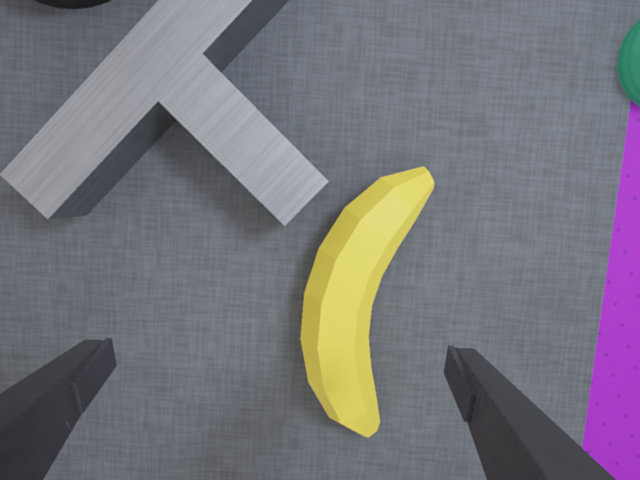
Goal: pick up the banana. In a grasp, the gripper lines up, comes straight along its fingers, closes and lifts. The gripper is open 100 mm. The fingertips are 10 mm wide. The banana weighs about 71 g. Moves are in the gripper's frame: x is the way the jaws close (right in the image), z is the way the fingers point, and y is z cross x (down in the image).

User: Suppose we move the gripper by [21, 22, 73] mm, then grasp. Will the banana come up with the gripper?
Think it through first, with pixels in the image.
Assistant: Open fingertips: [234, 297] and [440, 302]
Their height above the table: 10 mm
Way in: clear.
The fingers overlap it by 20 mm from their tips.
Width at the pads: 33 mm
Once gripped, the pads press on it about 10° from head-on.
Weight: about 71 g
Center of mass: [352, 301]
The pads can hold that.
Answer: Yes

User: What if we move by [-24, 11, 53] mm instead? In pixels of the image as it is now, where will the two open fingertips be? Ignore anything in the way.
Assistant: [119, 296] and [352, 301]

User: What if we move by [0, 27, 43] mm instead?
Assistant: [171, 342] and [408, 348]

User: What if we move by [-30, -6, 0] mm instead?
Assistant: [10, 331] and [347, 339]
